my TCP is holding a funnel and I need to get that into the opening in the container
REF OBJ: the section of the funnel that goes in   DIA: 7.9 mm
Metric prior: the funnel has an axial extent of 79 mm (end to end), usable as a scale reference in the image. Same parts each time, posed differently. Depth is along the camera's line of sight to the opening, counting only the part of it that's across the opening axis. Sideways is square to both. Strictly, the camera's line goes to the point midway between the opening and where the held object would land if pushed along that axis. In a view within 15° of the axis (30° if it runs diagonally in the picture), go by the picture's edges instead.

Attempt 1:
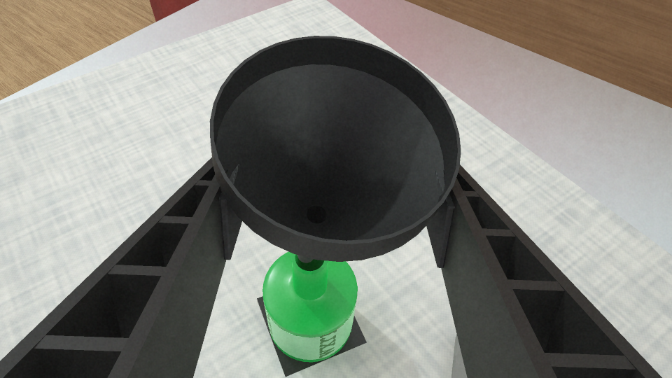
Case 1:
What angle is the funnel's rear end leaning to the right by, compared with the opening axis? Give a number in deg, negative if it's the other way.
6
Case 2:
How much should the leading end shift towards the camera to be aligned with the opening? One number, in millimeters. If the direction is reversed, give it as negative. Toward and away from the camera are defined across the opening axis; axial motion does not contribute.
-1.6
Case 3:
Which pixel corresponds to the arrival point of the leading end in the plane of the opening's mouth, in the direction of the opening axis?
x=306, y=261

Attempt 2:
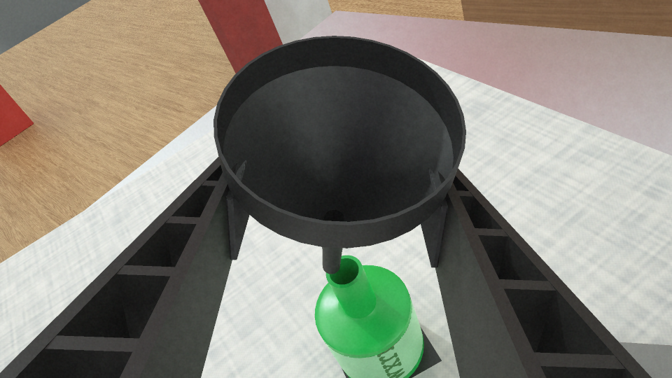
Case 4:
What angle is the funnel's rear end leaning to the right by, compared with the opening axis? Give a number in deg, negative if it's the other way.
14
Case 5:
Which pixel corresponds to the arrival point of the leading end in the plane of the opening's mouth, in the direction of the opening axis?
x=334, y=272

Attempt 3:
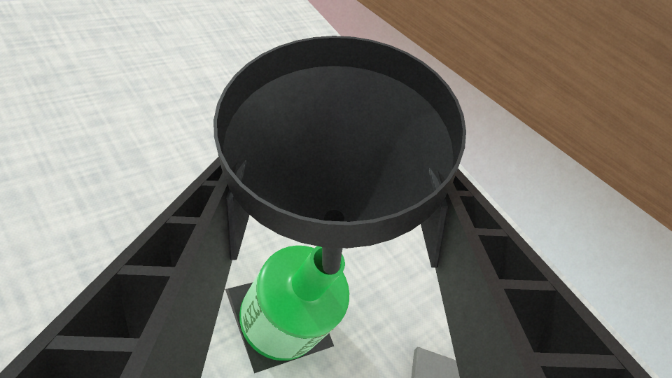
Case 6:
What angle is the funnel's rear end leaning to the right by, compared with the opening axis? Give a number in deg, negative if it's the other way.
-16
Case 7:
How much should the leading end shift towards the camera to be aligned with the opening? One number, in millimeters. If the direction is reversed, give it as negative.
-4.3
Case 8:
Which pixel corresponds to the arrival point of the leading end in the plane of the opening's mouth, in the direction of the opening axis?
x=326, y=272

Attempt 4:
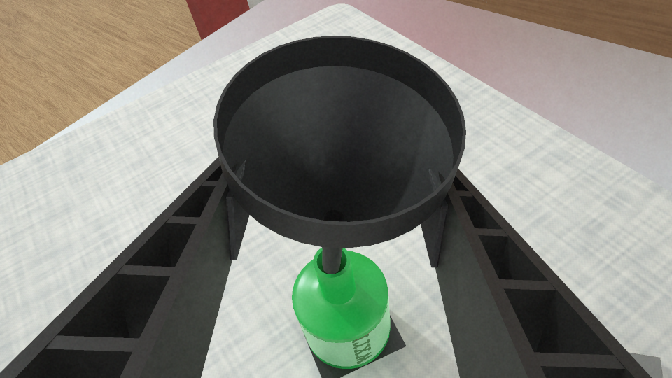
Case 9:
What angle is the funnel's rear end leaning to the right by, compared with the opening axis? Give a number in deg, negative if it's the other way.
8
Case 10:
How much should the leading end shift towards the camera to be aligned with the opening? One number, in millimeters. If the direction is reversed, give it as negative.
-3.6
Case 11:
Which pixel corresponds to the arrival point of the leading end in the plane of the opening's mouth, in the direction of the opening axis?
x=332, y=269

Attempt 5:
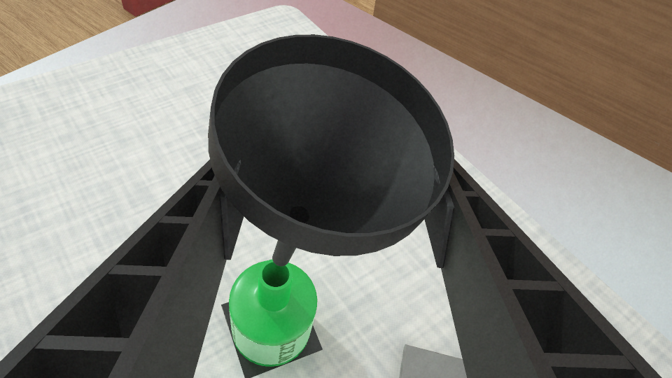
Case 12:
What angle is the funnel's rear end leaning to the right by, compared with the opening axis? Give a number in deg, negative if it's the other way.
8
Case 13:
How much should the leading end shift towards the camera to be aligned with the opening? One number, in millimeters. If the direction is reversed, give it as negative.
-5.8
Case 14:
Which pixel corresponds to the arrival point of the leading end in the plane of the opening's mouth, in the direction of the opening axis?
x=278, y=287

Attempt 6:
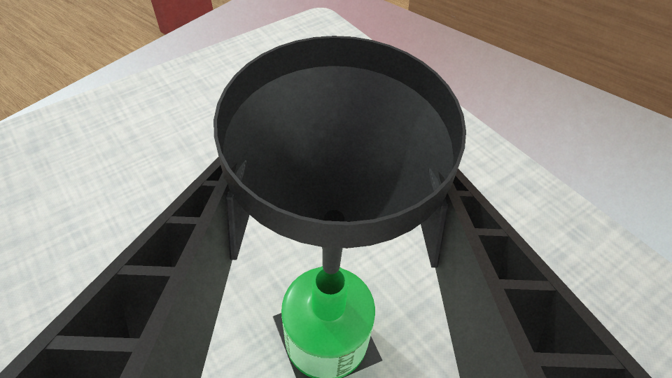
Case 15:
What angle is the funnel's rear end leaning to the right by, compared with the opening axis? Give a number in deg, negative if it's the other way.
0
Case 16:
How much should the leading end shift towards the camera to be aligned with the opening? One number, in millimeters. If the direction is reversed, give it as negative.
0.0
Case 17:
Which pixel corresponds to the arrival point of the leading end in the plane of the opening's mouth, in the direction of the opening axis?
x=330, y=280

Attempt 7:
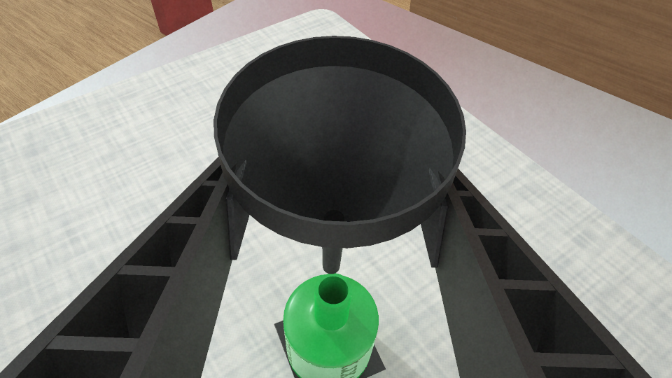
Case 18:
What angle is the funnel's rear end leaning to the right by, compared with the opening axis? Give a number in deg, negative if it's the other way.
0
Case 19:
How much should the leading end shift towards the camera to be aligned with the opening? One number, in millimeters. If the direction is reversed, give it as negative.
4.5
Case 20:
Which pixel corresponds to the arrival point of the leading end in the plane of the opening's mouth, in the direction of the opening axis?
x=330, y=278

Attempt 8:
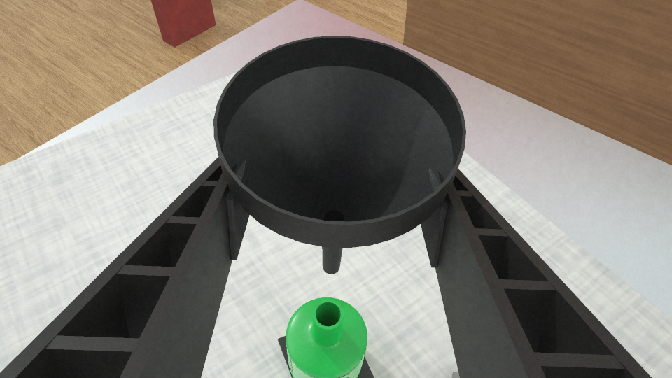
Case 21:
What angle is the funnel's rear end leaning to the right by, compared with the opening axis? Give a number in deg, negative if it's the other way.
0
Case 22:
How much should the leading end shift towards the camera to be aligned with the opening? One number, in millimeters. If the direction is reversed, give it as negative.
-1.7
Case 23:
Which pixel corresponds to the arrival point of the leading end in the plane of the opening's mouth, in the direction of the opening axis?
x=327, y=317
